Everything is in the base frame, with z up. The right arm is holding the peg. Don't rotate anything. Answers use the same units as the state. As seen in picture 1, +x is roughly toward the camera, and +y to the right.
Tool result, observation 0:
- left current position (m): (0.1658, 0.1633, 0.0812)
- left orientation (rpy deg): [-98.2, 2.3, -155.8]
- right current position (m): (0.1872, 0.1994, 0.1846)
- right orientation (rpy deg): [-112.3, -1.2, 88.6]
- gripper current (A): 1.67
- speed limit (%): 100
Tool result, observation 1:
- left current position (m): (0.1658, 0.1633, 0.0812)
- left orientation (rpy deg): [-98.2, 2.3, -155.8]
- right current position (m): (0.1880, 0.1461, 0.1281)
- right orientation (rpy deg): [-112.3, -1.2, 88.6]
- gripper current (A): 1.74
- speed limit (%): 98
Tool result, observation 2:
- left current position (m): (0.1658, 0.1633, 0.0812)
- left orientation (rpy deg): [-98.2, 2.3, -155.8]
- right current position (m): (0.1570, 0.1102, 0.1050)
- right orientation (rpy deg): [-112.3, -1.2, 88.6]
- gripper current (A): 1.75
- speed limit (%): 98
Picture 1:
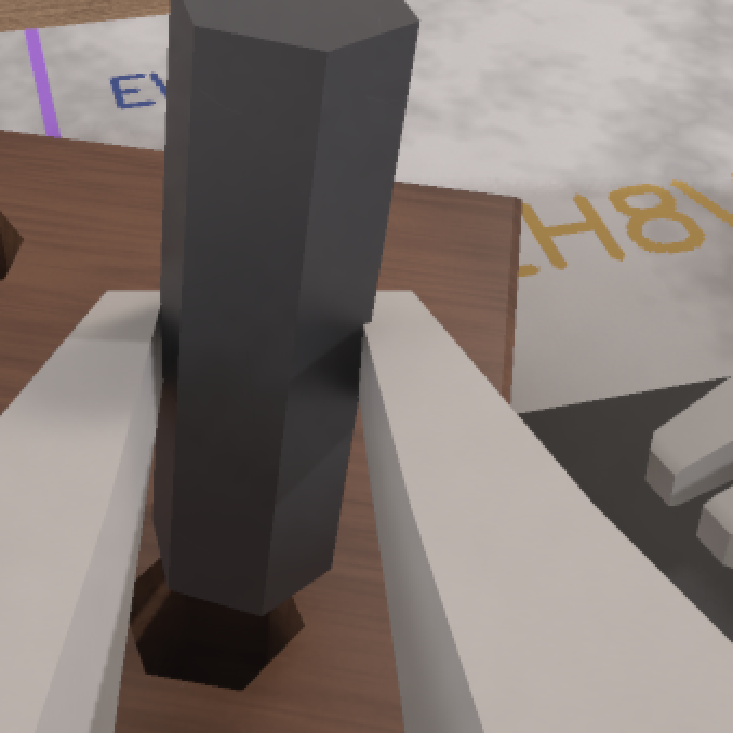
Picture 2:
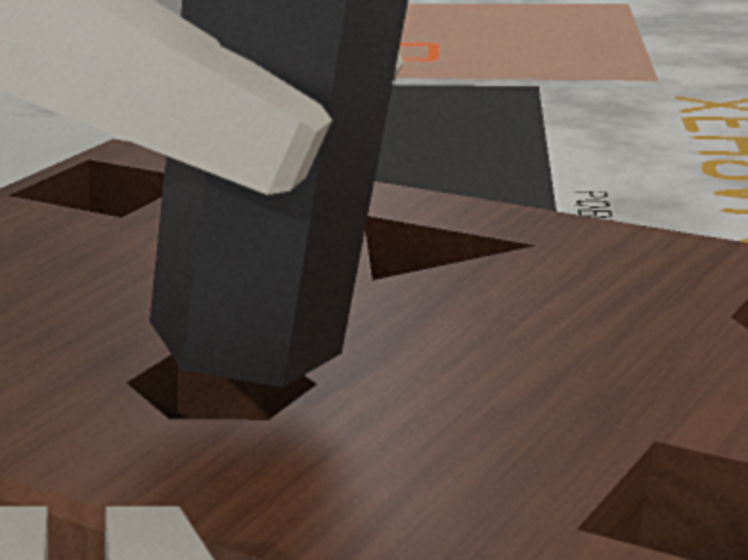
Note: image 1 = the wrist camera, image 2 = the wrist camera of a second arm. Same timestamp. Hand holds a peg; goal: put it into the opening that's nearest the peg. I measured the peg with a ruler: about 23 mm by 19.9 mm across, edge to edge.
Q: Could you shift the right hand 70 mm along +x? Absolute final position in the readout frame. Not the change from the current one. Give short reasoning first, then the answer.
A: Now at (0.1570, 0.1102, 0.1050)
Move by (0.0700, 0.0000, 0.0000)
x: 0.1570 + 0.0700 = 0.2270
y: 0.1102 + 0.0000 = 0.1102
z: 0.1050 + 0.0000 = 0.1050
Answer: (0.2270, 0.1102, 0.1050)
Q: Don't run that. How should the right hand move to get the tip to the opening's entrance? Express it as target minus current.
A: (0.0042, -0.0036, -0.0081)
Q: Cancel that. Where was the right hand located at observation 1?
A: (0.1880, 0.1461, 0.1281)
